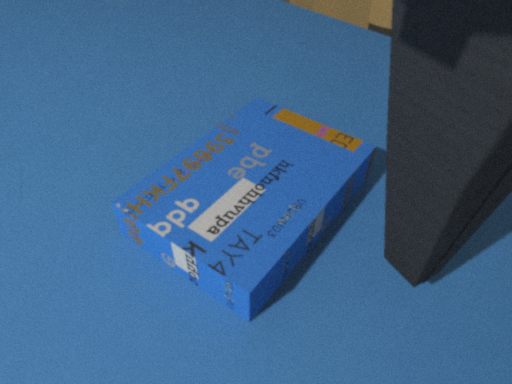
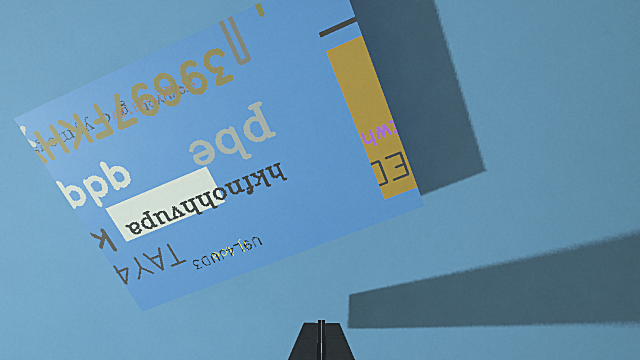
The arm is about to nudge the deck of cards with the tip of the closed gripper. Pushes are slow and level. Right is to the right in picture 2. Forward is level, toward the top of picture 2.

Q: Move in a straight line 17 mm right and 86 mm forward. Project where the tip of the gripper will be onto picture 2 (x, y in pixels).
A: [381, 91]

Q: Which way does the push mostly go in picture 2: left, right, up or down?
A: up

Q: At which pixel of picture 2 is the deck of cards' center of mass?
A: [232, 154]

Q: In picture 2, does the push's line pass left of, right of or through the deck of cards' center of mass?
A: Right of it

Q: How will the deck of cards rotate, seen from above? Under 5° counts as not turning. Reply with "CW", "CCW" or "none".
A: CCW

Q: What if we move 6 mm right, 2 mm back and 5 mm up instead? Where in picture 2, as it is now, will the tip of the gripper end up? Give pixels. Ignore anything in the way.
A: [339, 350]

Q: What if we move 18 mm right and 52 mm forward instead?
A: [378, 203]
